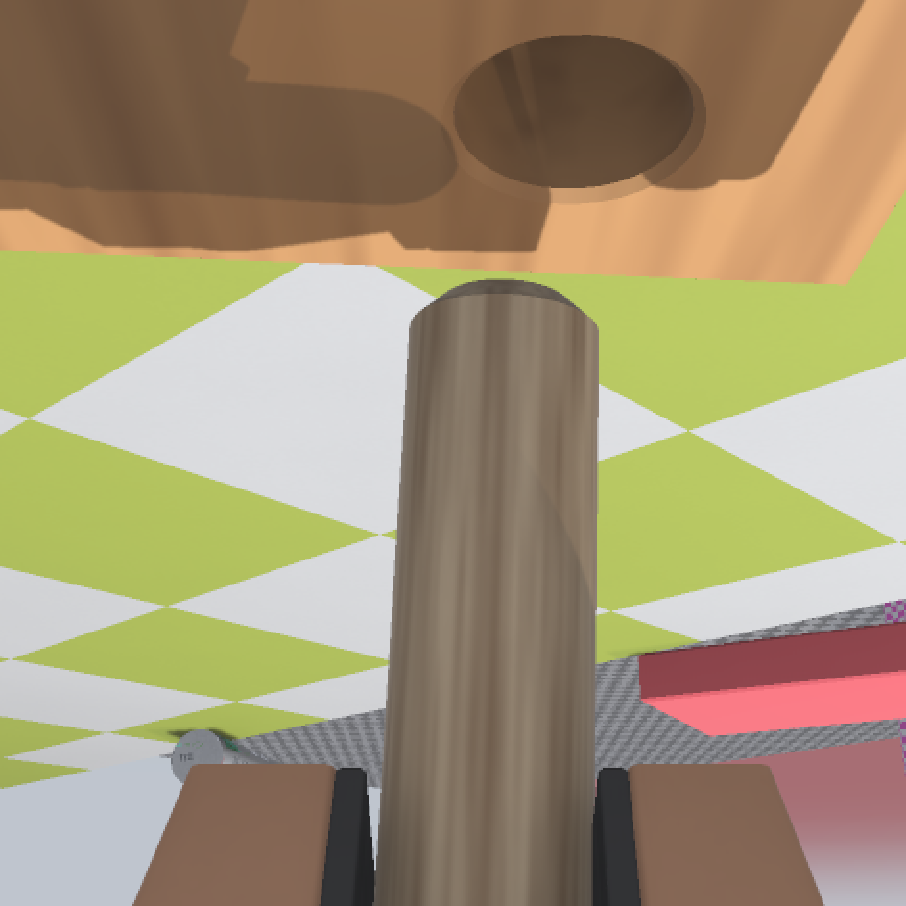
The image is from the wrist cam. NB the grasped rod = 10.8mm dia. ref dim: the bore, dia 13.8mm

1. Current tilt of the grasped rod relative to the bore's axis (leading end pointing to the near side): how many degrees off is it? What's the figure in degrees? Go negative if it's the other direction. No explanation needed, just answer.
6
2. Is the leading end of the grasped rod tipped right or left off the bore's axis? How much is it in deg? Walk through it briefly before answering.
Leading end at (505, 307)
30 mm back along its center line: (485, 861)
If it were straight, that would be at (504, 859)
The difference has a component of 21.5 px left
At about 20.62 px/mm, that's 21.5 / 20.62 = 1.0 mm
Its back end leans asin(1.0 / 30) = 2° that way, so its leading end points right
=> 2° right
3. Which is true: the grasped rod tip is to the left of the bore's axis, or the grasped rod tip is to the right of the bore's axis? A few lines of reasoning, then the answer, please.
Leading end at (505, 307), bore at (573, 127)
Gap along the axis ≈ 9.3 mm
Pushed straight in, it lands at (505, 172)
Its miss has a component of 68.4 px left
Scale that way ≈ 16.99 px/mm
Offset = 68.4 / 16.99 = 4.0 mm
=> Left
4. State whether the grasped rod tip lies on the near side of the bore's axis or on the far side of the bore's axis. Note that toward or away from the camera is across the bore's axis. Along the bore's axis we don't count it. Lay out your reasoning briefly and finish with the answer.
Leading end at (505, 307), bore at (573, 127)
Gap along the axis ≈ 9.3 mm
Pushed straight in, it lands at (505, 172)
Its miss has a component of 44.0 px to the far side
Scale that way ≈ 10.5 px/mm
Offset = 44.0 / 10.5 = 4.2 mm
=> Far side
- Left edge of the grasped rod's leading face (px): (439, 305)
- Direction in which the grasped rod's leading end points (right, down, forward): [0.03, -0.95, 0.31]
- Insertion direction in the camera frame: [-0.01, -0.91, 0.41]
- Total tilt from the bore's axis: 7°
